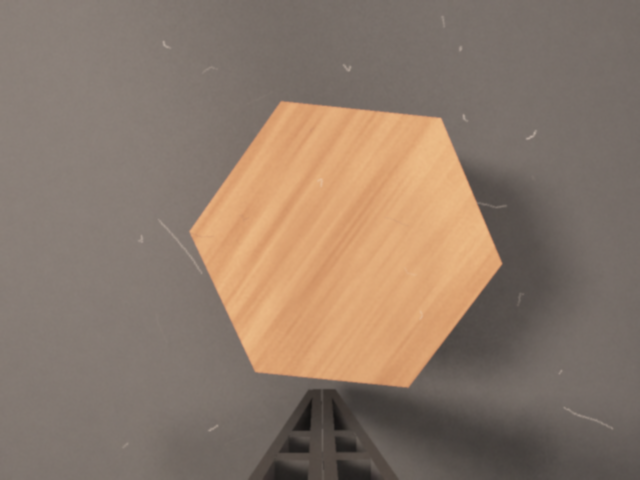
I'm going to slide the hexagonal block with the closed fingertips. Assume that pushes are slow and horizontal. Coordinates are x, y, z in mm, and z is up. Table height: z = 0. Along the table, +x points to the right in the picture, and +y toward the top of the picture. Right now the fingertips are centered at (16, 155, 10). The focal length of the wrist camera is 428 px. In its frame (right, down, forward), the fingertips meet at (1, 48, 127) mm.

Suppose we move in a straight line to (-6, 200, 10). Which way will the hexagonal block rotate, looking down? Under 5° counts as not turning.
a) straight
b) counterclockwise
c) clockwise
c
